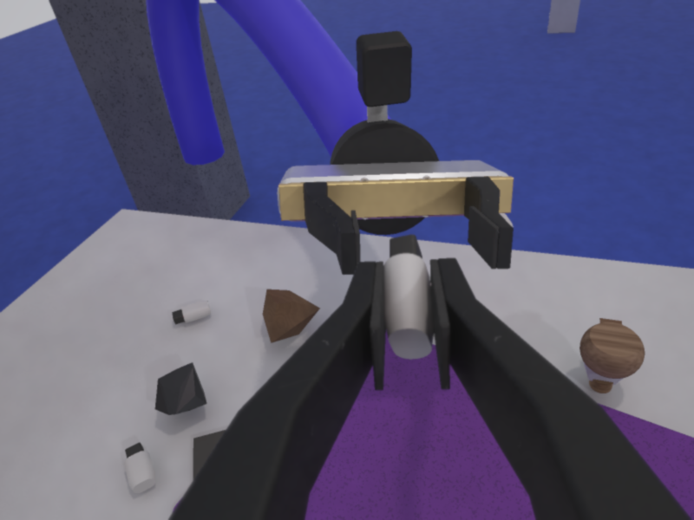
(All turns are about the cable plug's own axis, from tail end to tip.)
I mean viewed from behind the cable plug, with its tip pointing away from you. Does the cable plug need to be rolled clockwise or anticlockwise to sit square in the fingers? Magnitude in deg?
12° clockwise
